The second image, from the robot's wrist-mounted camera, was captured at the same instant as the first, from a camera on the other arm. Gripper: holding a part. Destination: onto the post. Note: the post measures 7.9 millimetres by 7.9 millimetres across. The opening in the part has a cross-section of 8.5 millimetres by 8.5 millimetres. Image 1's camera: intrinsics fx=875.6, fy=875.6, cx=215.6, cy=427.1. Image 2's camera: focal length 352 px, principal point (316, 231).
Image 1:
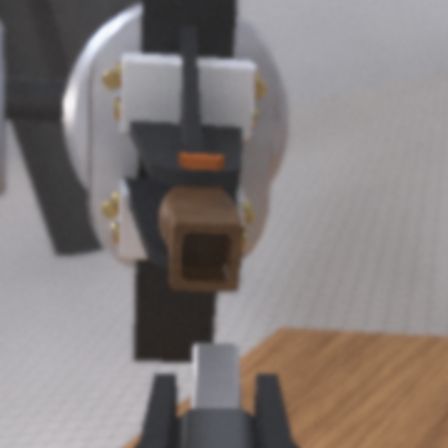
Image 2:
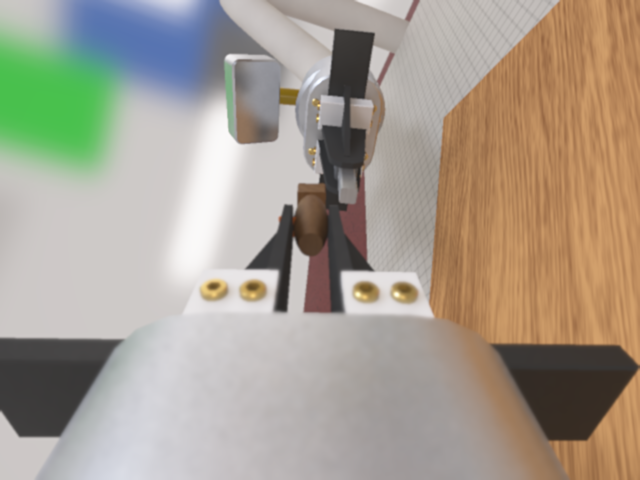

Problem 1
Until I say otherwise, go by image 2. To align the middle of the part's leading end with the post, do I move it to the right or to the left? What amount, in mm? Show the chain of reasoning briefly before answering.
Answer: Leading end at (311, 195), post at (348, 196)
Gap along the axis ≈ 6.1 mm
Pushed straight on, it lands at (312, 189)
Its miss has a component of 36.3 px to the left
Scale that way ≈ 2.16 px/mm
Offset = 36.3 / 2.16 = 16.8 mm
=> 16.8 mm right

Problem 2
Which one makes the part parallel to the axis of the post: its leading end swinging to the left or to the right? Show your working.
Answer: Leading end at (311, 195)
30 mm back along its center line: (310, 228)
If it were straight, that would be at (307, 233)
The difference has a component of 3.2 px to the right
At about 2.67 px/mm, that's 3.2 / 2.67 = 1.2 mm
Its rear end leans asin(1.2 / 30) = 2° that way, so its leading end points to the left
=> right

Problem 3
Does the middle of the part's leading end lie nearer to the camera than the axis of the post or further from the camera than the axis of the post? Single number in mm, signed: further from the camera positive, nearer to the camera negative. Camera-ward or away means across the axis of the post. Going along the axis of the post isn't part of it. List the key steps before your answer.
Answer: Image 2: leading end at (311, 195), post at (348, 196)
Image 1: leading end at (206, 257), post at (216, 364)
Let g be the gap along the axis, d the offset away from image 2's camera, and s the offset to the right in image 2
s ≈ -16.8 mm
In image 2 it looks -1.7 mm out along the axis: 0.47 g + 0.88 d + 0.1 s = -1.7
In image 1 it looks -1.6 mm across the axis (right is positive): 0.99 d - 0.11 s = -1.6
Solving: g = 6.5 mm, d = -3.5 mm
=> -3.5

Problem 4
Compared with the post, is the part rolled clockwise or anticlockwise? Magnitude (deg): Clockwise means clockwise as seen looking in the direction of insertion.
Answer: 4 deg anticlockwise

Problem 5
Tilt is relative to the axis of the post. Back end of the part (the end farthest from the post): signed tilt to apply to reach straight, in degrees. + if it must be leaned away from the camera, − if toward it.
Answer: 4°

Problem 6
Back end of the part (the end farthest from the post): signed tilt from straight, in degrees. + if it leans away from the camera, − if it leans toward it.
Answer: -4°

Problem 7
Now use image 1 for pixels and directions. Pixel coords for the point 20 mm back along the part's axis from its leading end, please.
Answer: (200, 227)

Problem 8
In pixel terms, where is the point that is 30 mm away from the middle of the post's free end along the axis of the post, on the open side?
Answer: (216, 301)

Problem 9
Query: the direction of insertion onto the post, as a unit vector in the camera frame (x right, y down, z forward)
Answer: [0.00, 0.49, -0.87]

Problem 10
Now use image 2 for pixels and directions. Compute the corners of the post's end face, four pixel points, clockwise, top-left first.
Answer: (340, 187), (358, 189), (355, 204), (338, 202)

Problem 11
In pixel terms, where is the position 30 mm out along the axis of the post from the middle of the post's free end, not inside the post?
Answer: (351, 231)

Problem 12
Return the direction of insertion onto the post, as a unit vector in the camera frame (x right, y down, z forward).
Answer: [0.03, -0.56, 0.83]

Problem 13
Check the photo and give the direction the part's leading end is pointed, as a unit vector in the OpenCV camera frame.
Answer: [-0.01, -0.50, 0.86]

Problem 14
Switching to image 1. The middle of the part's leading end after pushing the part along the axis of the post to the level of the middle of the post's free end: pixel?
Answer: (206, 269)

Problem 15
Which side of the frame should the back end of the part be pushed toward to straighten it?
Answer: Right
